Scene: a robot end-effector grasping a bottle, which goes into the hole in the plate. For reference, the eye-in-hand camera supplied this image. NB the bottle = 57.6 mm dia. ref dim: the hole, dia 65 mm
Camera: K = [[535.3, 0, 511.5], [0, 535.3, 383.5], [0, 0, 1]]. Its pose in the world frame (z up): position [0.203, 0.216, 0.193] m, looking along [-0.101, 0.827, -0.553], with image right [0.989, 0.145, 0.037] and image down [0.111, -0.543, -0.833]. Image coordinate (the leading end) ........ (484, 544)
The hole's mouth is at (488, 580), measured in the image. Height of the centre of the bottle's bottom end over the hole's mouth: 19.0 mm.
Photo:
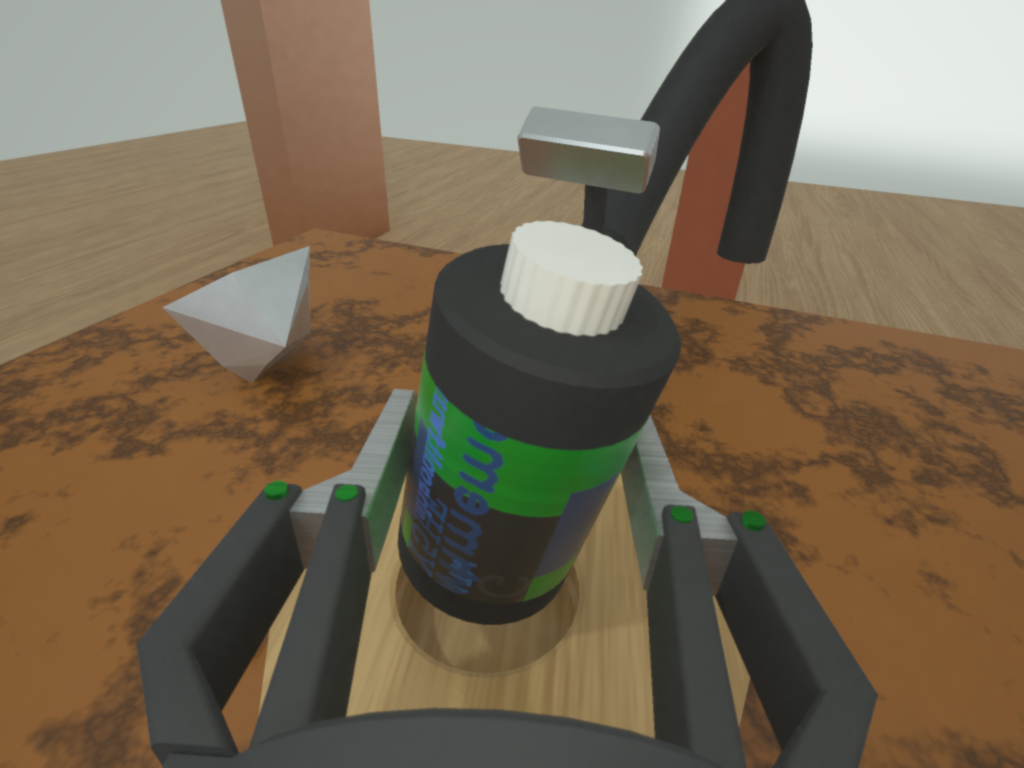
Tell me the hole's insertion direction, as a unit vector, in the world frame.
[0.00, 0.00, -1.00]

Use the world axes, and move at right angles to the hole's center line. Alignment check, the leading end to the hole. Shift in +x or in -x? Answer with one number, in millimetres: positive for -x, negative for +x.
-1.6

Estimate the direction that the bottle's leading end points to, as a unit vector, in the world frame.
[-0.19, 0.06, -0.98]

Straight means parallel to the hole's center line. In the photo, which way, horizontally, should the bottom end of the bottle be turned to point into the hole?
Right

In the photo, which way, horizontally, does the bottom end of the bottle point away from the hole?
Left

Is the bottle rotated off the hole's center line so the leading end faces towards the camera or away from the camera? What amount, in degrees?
Away, 5°

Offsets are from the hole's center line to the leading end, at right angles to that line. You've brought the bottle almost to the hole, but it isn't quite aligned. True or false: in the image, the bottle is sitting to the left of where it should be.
True

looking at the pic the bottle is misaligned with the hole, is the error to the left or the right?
to the left

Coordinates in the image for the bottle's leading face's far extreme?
(486, 482)

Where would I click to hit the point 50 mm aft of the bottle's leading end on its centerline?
(517, 440)

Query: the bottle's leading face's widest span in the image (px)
160 px

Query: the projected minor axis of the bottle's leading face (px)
136 px

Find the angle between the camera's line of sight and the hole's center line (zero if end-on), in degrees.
36°

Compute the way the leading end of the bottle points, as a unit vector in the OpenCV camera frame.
[-0.22, 0.76, 0.61]

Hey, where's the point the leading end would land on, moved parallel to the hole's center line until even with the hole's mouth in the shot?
(483, 579)
